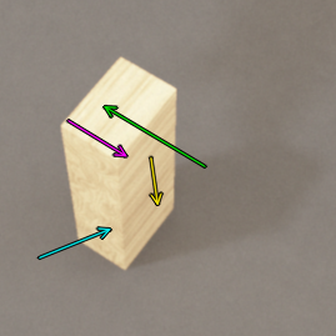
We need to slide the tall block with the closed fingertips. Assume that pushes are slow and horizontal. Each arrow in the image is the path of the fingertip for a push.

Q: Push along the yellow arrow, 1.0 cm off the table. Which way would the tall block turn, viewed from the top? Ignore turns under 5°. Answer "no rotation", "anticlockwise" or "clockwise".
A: clockwise
